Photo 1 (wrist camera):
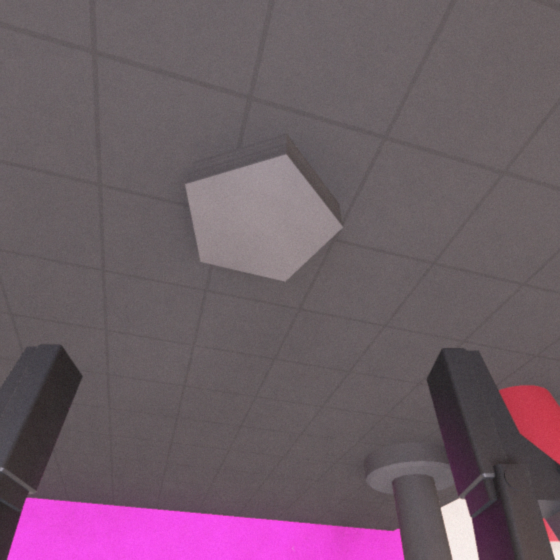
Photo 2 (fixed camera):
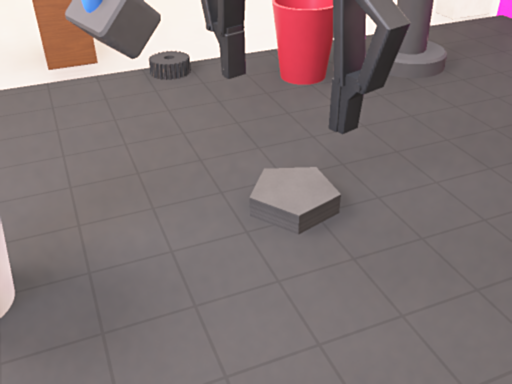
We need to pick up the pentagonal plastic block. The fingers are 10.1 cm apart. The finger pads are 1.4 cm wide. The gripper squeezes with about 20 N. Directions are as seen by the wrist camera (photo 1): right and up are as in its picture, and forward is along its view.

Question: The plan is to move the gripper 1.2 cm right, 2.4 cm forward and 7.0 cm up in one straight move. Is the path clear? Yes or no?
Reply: Yes

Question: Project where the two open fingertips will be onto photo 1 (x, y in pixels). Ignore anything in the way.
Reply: (145, 142) and (441, 142)

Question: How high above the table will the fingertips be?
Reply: 2.5 cm

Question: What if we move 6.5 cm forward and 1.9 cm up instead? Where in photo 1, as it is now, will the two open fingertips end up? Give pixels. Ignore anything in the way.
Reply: (149, 288) and (376, 290)

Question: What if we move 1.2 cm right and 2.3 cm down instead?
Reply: (117, 443) and (476, 447)

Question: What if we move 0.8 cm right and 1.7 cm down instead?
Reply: (103, 420) and (463, 424)
